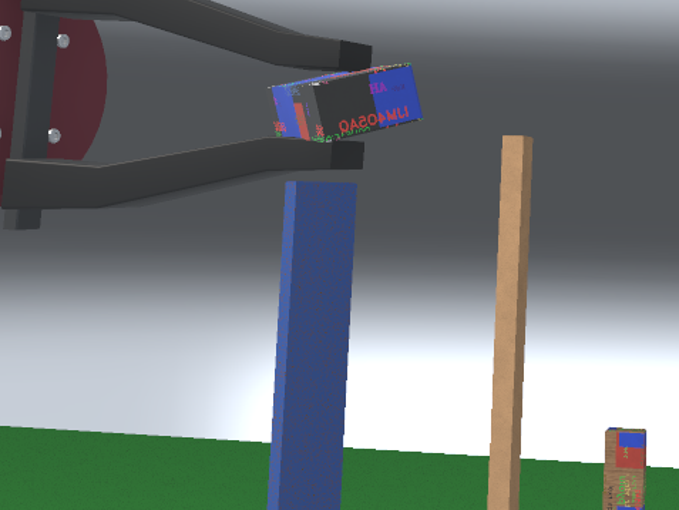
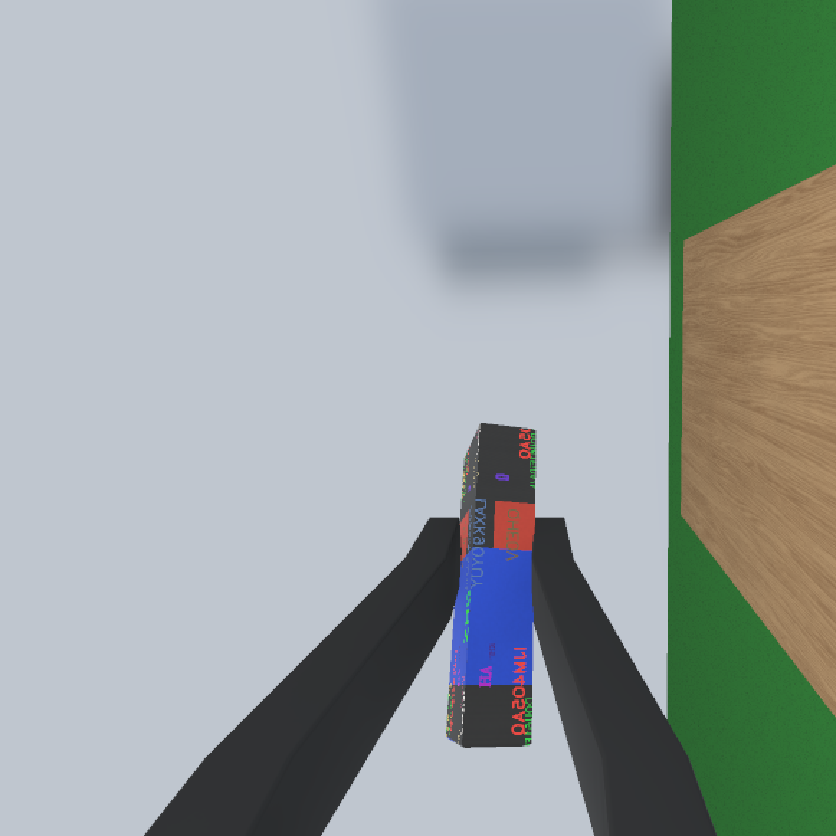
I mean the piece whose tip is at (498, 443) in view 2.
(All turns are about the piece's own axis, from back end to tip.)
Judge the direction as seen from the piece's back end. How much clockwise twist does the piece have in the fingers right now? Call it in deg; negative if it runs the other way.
17
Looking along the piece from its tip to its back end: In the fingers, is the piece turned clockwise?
No
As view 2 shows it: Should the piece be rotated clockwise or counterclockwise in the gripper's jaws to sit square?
Counterclockwise
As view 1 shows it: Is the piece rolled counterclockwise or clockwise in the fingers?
Counterclockwise
